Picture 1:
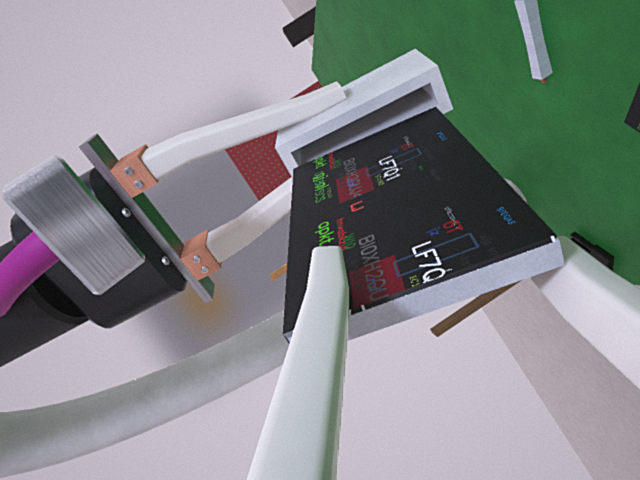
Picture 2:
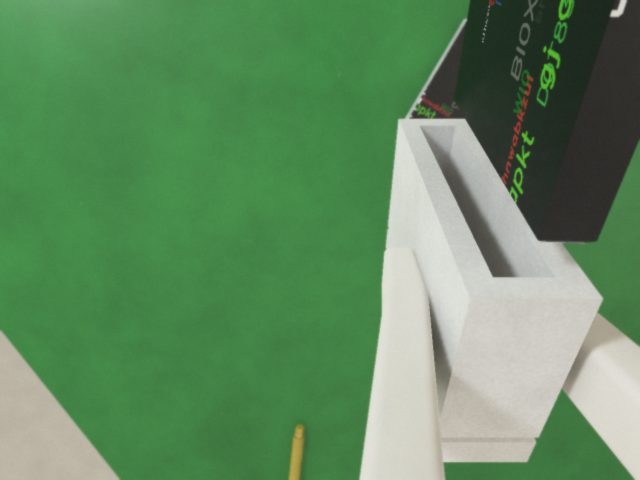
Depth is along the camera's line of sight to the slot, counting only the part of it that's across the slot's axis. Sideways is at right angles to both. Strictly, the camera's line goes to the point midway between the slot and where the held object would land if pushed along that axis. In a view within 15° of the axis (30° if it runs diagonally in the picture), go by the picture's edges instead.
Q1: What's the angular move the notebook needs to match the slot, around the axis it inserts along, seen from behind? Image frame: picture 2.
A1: 3 degrees counterclockwise
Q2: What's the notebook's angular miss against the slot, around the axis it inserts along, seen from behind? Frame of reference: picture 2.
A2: 3 degrees clockwise
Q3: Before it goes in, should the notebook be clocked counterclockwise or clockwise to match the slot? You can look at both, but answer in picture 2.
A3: counterclockwise
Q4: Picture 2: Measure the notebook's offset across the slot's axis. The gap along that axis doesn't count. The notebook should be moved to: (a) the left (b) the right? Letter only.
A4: a
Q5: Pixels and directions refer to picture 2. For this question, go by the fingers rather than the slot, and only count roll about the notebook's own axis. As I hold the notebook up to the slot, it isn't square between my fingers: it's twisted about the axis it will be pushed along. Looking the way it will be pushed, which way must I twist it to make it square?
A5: Clockwise
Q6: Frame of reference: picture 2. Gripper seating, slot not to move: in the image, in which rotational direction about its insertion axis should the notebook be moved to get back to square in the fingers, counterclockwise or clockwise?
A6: Clockwise
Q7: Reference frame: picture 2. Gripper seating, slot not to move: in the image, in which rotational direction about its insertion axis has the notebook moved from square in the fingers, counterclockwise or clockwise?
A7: Counterclockwise
